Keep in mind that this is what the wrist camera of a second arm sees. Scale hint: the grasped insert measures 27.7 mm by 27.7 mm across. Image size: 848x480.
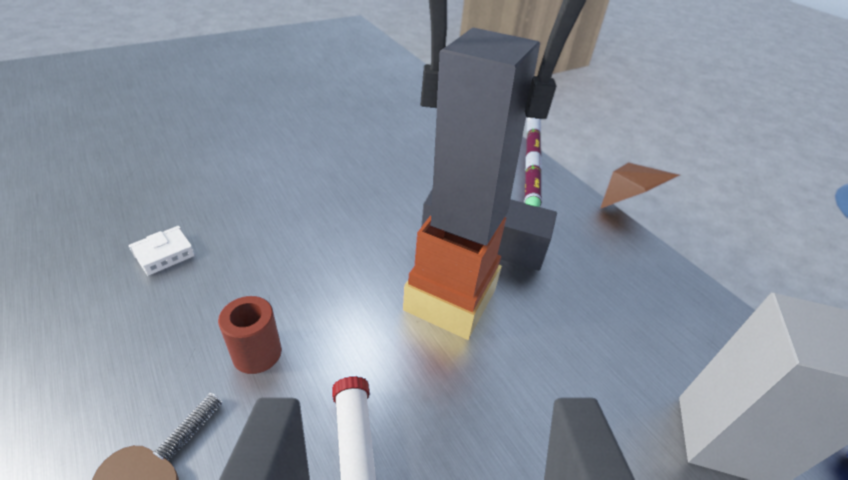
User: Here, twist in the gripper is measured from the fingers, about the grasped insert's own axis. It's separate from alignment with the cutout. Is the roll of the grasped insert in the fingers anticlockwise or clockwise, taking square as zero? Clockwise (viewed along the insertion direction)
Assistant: Clockwise
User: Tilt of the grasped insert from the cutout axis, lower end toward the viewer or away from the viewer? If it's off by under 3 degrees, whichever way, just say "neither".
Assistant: neither
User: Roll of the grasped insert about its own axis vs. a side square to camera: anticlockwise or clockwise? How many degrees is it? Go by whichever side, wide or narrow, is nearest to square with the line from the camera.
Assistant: 19 degrees clockwise
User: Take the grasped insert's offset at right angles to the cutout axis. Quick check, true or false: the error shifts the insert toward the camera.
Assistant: True
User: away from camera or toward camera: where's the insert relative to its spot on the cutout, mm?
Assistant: toward camera, 8 mm
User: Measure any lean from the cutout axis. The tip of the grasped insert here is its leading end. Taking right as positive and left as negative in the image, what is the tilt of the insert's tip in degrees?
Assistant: 2°
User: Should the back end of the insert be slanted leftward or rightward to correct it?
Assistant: It should be slanted rightward.
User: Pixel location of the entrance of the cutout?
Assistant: x=463, y=224
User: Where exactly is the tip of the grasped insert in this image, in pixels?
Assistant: x=470, y=219
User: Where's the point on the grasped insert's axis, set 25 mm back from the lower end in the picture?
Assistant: x=475, y=175
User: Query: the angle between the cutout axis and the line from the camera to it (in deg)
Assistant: 49
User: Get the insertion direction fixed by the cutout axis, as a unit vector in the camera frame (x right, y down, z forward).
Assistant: [-0.08, 0.72, 0.69]
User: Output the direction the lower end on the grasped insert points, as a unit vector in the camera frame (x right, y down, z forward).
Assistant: [-0.04, 0.74, 0.67]
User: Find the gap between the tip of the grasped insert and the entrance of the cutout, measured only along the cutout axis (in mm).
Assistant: 11
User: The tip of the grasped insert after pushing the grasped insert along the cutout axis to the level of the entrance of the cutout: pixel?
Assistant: x=467, y=236
